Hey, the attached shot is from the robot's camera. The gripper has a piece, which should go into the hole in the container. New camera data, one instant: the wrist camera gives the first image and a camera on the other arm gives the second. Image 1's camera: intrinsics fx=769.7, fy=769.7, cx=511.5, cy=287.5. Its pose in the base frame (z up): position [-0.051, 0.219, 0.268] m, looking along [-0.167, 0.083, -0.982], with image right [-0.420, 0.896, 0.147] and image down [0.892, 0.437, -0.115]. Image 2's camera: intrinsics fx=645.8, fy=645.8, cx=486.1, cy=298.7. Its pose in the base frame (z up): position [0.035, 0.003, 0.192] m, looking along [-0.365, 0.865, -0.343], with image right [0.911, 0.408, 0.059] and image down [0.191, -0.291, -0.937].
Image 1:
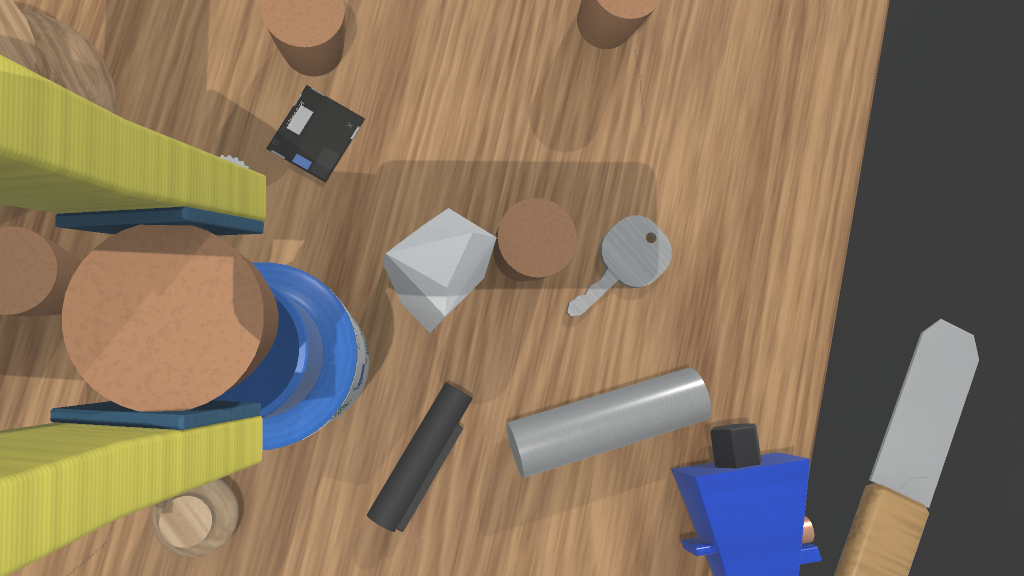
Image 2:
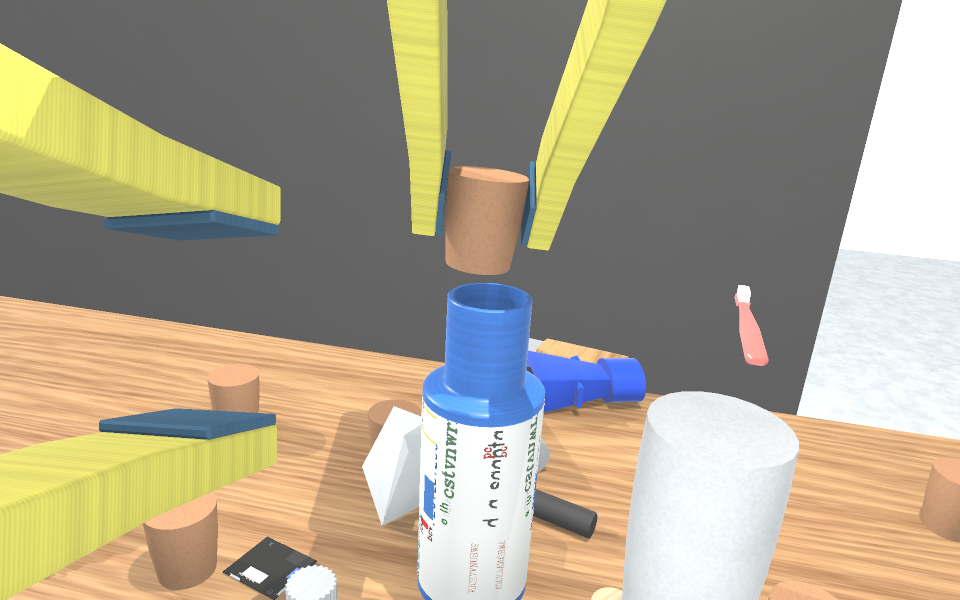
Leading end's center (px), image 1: [215, 319]
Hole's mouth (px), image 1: [229, 349]
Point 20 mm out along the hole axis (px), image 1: [202, 345]
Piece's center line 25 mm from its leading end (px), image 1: [174, 317]
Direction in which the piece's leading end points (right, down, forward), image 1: [-0.15, 0.05, 0.99]
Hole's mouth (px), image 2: [490, 296]
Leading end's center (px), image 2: [477, 264]
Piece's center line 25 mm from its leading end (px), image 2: [486, 188]
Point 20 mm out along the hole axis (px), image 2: [493, 238]
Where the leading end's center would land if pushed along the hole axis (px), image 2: [475, 295]
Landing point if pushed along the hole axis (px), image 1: [229, 324]

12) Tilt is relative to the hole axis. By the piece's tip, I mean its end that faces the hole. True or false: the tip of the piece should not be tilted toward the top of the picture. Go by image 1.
True

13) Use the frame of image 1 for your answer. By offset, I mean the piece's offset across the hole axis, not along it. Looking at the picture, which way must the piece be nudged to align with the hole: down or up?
Down

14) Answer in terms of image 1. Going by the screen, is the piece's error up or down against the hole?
The error is up on the screen.
